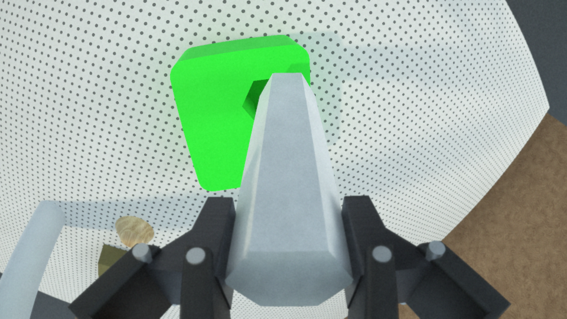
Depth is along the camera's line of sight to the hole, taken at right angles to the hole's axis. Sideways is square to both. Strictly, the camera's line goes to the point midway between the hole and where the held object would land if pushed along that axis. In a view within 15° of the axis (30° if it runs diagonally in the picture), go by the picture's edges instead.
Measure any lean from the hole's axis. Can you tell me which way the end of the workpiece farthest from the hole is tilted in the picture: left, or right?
Left
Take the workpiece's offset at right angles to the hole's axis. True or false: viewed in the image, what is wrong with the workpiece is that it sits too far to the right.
True
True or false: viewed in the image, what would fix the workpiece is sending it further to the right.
False
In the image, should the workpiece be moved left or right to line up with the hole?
Left
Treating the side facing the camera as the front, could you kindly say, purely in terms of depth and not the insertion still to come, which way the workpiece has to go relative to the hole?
Toward the back
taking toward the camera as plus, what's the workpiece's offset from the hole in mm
+7 mm
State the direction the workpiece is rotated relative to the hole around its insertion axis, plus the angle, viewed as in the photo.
clockwise, 3°
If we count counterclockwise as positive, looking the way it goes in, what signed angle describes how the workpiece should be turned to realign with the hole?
3°
